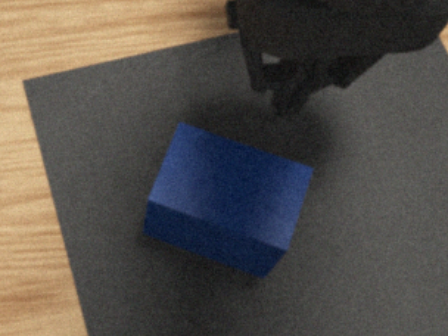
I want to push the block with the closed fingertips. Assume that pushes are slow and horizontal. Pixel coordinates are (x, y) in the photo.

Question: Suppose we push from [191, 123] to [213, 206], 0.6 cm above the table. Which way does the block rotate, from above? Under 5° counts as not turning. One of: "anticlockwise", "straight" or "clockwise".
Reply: anticlockwise
